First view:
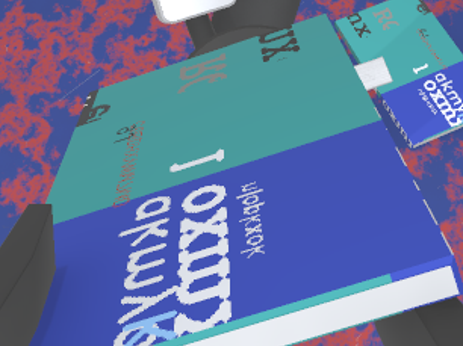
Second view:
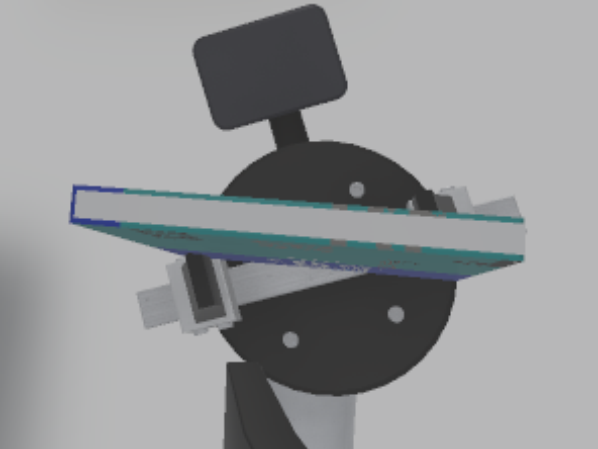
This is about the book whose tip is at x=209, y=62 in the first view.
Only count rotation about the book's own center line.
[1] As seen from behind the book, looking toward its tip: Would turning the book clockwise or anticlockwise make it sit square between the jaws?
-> clockwise
